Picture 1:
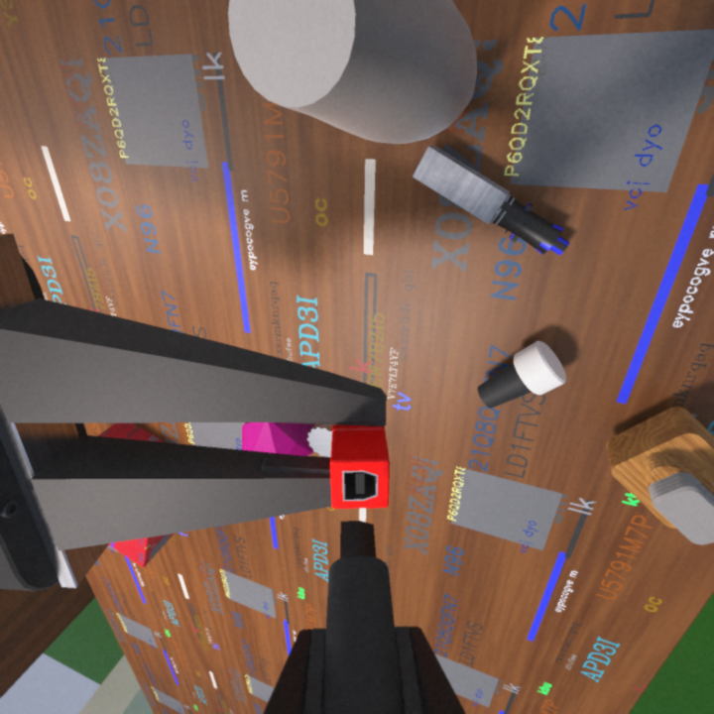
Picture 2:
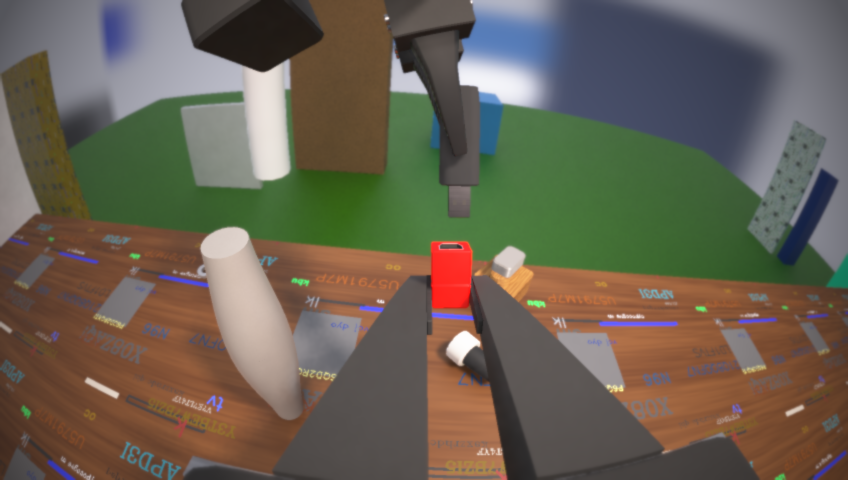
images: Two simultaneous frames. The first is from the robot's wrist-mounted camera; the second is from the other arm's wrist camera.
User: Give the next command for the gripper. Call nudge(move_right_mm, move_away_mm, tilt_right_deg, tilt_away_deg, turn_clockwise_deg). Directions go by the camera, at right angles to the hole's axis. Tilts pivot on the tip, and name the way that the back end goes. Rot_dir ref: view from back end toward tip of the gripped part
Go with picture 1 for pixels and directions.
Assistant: nudge(1.1, -2.7, 0, 0, 0)
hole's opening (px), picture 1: (360, 485)
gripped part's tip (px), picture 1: (357, 533)
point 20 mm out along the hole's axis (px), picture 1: (363, 552)
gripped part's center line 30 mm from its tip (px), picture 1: (361, 682)
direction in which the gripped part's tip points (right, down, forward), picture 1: [-0.02, -0.40, 0.91]
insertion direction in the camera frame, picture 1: [-0.02, -0.40, 0.91]
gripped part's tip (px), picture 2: (458, 215)
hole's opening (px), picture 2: (450, 246)
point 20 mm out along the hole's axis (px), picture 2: (451, 195)
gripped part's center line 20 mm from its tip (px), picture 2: (459, 163)
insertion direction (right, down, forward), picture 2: [0.00, 0.97, 0.25]
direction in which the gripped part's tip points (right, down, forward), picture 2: [0.00, 0.97, 0.25]
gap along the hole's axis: 12.4 mm
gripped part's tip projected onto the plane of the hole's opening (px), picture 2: (457, 247)
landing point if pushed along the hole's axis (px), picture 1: (356, 494)
